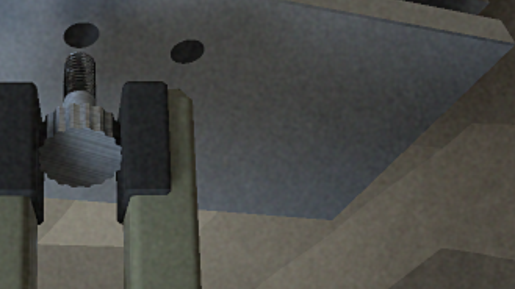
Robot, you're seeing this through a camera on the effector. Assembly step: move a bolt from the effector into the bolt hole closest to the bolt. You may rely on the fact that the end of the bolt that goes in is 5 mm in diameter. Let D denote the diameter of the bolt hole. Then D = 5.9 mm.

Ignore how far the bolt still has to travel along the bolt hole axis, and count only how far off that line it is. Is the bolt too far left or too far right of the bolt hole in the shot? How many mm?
Left, 1.0 mm
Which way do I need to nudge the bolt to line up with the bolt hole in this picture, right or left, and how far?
Right, 1.0 mm
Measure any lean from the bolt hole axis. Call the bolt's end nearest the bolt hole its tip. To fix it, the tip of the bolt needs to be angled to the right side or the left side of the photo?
It needs to be angled to the left side.
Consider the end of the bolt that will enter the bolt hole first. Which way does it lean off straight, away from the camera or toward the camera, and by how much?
Away from the camera, 10°
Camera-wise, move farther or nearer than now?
Nearer
